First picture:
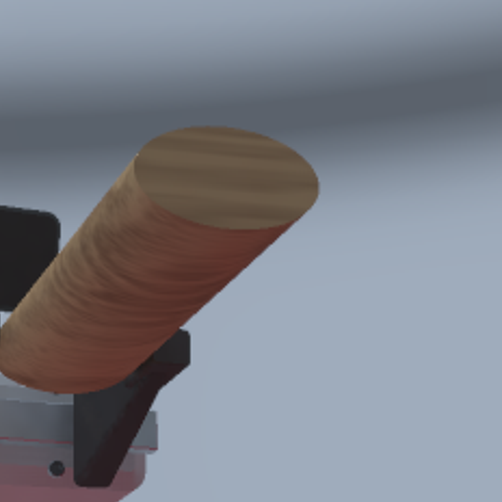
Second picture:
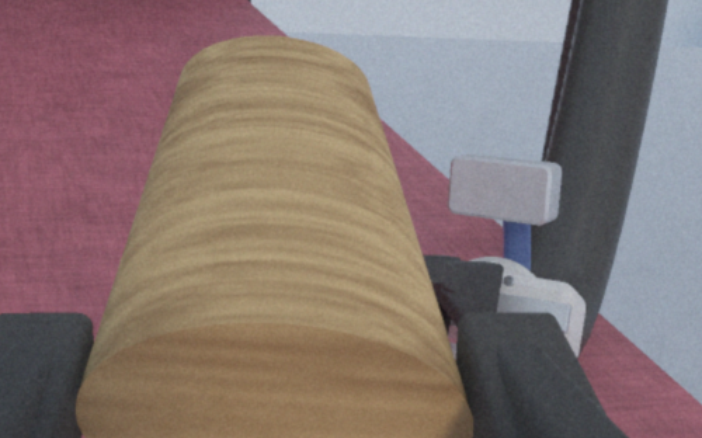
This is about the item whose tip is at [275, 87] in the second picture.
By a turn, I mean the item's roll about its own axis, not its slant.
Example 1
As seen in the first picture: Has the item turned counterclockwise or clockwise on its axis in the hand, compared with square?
Counterclockwise

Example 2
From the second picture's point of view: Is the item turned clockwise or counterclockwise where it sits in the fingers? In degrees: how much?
Clockwise, 5°

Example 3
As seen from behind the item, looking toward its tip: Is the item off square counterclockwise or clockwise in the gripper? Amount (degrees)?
Clockwise, 5°
